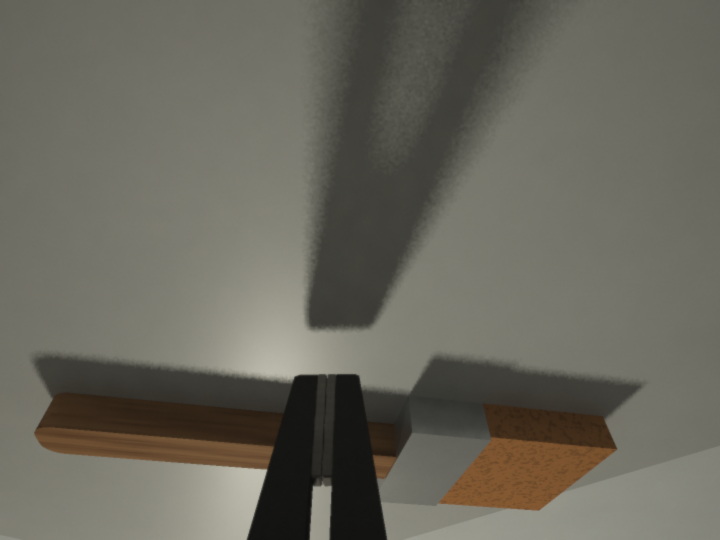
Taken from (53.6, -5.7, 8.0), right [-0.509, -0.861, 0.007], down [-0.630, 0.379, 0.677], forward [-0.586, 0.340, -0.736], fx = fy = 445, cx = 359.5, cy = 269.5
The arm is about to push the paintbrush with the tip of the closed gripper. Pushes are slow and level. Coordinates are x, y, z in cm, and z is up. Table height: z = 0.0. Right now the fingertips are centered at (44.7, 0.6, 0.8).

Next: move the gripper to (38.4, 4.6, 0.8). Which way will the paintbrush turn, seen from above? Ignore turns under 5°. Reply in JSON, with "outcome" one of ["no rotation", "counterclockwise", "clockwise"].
{"outcome": "counterclockwise"}

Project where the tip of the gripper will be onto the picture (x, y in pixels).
(330, 486)

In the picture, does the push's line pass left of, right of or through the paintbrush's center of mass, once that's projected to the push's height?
Left of it

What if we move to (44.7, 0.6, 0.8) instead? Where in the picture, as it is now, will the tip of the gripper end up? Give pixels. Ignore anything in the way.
(327, 378)

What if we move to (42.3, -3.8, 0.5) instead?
(503, 364)
